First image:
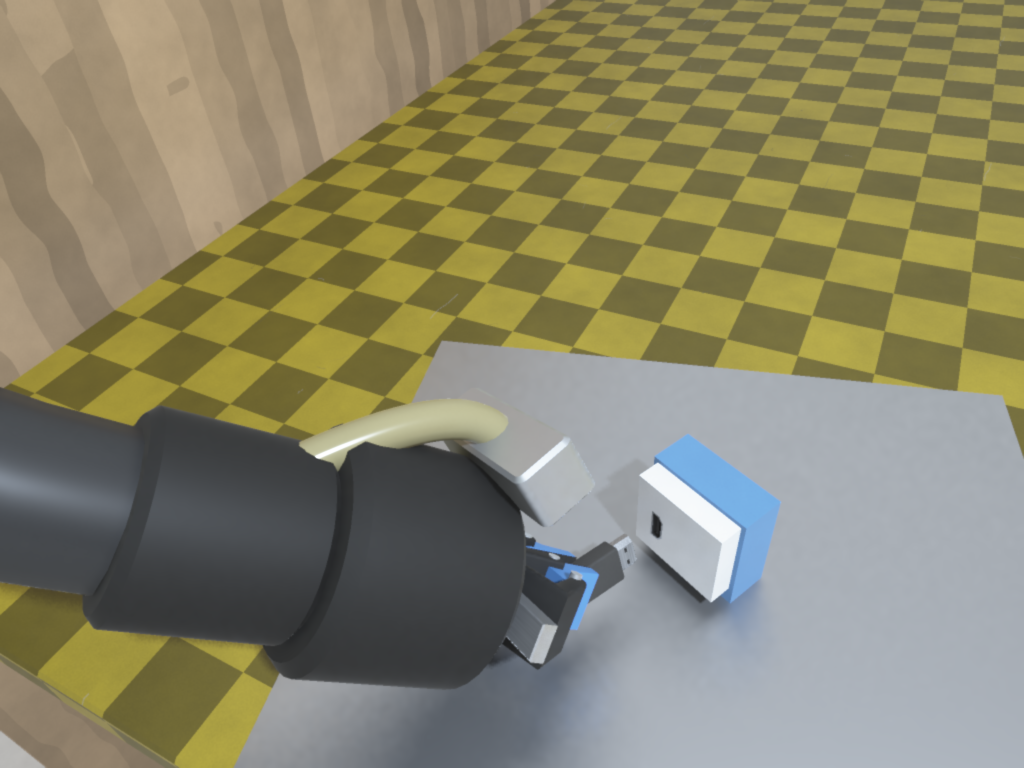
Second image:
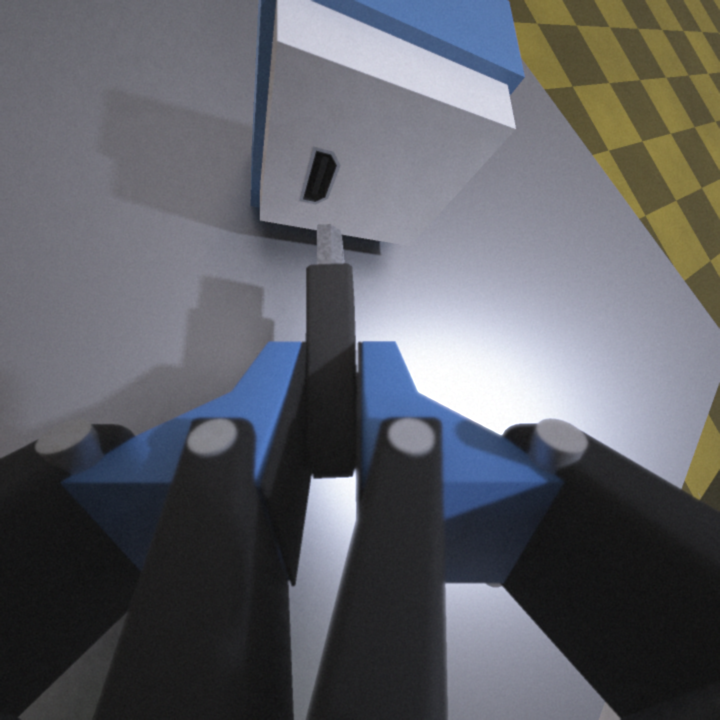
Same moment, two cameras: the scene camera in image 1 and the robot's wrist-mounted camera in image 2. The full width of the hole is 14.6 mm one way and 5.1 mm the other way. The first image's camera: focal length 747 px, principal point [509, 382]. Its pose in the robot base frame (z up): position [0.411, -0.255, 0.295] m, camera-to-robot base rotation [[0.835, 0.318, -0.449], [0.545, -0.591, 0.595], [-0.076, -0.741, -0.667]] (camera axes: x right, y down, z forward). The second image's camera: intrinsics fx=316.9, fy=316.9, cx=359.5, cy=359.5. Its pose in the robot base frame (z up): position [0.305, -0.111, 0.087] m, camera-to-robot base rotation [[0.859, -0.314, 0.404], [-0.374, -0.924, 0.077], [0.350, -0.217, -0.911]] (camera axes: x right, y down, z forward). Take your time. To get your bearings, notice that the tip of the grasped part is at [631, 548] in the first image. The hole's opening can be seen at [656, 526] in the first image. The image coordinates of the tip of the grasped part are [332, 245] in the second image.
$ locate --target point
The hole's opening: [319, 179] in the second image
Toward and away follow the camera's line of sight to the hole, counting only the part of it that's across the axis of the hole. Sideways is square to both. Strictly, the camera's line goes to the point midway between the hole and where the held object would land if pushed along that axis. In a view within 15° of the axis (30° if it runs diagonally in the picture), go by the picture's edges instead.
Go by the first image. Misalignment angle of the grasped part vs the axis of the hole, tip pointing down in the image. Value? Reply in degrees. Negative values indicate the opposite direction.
2

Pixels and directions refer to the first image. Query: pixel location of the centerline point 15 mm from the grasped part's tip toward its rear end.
[604, 566]

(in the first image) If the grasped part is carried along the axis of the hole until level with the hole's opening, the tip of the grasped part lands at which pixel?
[659, 527]

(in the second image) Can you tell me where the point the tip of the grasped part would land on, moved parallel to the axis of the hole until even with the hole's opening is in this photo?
[329, 177]

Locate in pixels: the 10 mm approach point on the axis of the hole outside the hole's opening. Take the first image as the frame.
[639, 539]

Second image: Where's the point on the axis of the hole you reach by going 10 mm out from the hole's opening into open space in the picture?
[321, 218]

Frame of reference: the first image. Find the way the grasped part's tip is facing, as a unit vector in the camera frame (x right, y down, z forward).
[0.82, -0.41, 0.40]

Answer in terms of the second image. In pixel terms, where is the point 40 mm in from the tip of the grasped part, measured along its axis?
[335, 438]

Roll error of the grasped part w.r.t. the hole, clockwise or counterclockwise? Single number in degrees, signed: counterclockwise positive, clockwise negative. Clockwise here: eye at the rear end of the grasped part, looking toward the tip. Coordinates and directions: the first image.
21

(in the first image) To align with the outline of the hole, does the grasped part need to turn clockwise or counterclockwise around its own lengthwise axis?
clockwise

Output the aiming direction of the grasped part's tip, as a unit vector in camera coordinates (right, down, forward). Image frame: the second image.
[-0.04, -0.97, 0.24]

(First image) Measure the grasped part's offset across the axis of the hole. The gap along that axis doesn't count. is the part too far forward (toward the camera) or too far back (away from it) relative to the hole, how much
too far forward, 2 mm

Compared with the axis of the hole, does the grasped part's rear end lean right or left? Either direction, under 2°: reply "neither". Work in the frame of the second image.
neither

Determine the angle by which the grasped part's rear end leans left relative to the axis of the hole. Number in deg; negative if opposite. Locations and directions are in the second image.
1
